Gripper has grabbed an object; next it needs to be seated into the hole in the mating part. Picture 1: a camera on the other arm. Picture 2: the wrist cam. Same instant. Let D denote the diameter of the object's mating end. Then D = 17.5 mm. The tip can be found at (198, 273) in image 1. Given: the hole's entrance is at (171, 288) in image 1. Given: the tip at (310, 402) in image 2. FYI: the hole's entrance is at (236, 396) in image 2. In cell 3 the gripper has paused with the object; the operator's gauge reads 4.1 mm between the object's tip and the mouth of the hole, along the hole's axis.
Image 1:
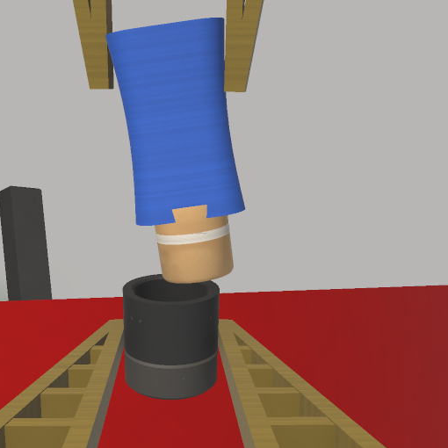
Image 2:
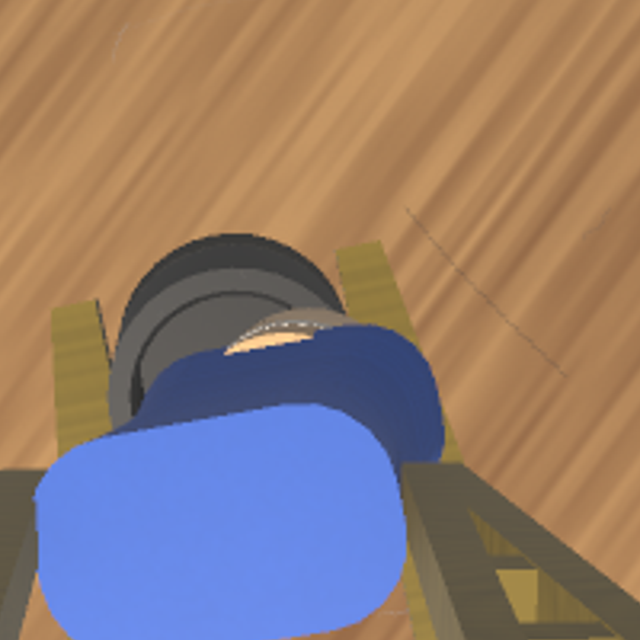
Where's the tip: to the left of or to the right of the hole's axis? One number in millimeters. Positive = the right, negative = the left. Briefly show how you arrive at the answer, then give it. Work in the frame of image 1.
Tip at (198, 273), hole at (171, 288)
Gap along the axis ≈ 4.1 mm
Pushed straight in, it lands at (198, 289)
Its miss has a component of 26.9 px to the right
Scale that way ≈ 4.06 px/mm
Offset = 26.9 / 4.06 = 6.6 mm
Answer: 6.6
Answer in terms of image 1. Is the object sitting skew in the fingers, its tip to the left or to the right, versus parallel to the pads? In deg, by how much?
9 degrees right
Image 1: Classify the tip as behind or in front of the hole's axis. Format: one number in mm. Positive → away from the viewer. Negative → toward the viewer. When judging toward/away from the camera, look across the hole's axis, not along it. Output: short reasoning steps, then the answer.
Tip at (198, 273), hole at (171, 288)
Gap along the axis ≈ 4.1 mm
Pushed straight in, it lands at (198, 289)
Its miss has a component of 1.3 px toward the viewer
Scale that way ≈ 1.31 px/mm
Offset = 1.3 / 1.31 = 1.0 mm
Answer: -1.0
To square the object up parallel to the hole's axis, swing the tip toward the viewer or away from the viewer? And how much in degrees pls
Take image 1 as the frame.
4 degrees away
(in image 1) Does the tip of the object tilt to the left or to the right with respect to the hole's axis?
right
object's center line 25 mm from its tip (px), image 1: (184, 169)
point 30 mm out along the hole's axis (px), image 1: (171, 164)
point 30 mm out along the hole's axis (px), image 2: (240, 470)
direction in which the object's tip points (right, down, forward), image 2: [0.13, -0.19, 0.97]
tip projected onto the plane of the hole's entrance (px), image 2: (309, 393)
